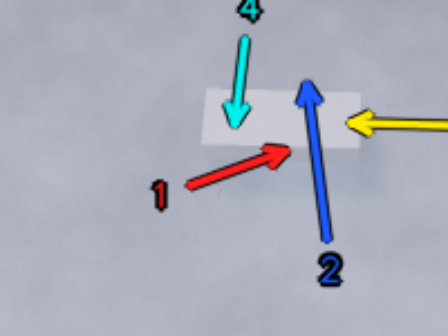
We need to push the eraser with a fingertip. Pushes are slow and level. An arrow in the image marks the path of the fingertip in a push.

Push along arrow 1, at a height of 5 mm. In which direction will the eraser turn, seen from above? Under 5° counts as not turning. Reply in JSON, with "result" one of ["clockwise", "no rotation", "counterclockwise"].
{"result": "no rotation"}
